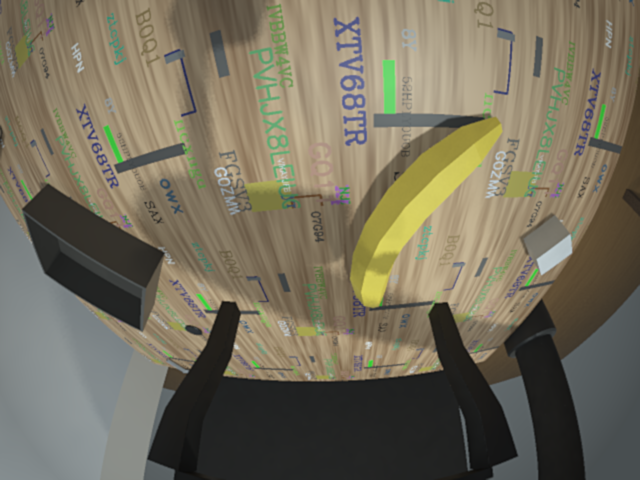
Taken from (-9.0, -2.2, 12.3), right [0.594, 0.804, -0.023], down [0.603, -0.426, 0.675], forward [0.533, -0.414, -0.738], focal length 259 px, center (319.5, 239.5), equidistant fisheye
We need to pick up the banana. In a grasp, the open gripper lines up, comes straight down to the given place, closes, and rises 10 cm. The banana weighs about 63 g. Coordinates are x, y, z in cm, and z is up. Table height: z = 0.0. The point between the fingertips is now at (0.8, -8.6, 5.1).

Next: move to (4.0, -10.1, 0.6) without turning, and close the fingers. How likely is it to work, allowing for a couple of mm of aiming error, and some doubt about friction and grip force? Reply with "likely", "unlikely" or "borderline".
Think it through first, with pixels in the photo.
Open fingertips: (271, 283) and (410, 283)
Their height above the table: 0.6 cm
Way in: clear.
The fingers overlap it by 1.6 cm from their tips.
Width at the pads: 2.4 cm
Once gripped, the pads press on it about 5° from head-on.
Weight: about 63 g
Center of mass: (398, 231), 5.8 cm horizontally from the middle of where it's gripped
The pads can hold that.
Answer: likely
